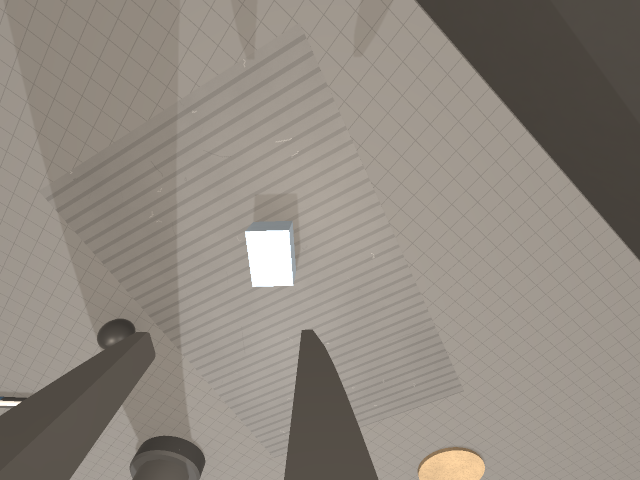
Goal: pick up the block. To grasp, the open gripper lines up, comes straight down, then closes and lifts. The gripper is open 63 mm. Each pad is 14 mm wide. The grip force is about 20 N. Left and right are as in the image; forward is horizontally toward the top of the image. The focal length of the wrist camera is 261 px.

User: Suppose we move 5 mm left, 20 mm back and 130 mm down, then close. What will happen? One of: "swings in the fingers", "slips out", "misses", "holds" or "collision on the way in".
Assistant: holds

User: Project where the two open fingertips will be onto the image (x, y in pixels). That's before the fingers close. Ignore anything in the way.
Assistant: (237, 260) and (306, 259)

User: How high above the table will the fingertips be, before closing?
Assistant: 15 mm
